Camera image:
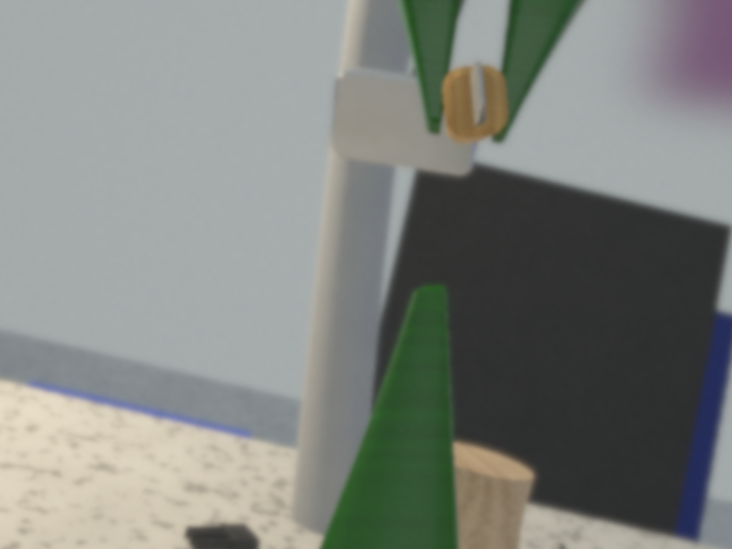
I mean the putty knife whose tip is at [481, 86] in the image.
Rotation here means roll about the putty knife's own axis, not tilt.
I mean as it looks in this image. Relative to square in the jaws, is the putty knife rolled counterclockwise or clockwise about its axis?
counterclockwise

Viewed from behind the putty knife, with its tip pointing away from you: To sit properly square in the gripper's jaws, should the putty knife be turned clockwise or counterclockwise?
counterclockwise

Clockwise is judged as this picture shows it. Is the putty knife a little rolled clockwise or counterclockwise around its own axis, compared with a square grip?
counterclockwise

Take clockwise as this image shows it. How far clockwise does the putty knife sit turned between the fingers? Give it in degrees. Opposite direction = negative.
-13.5
